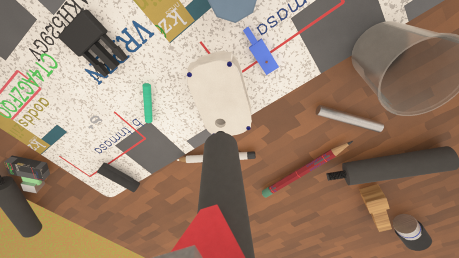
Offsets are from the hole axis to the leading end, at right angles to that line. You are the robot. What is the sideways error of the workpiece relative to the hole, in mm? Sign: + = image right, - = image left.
+2.0 mm
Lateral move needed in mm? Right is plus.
-2.0 mm
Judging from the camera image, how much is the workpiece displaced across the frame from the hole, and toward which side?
2.0 mm toward the right
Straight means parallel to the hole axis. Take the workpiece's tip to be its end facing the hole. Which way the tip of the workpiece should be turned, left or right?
It should be turned to the right.
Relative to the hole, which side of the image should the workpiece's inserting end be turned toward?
Right
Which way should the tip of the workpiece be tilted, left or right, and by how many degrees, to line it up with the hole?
Right, 4 degrees
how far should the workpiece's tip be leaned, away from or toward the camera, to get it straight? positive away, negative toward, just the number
-10°
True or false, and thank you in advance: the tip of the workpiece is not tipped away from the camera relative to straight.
False
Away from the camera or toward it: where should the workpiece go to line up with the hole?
Away from it
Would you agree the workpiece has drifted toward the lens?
Yes
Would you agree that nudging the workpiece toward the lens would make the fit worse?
Yes
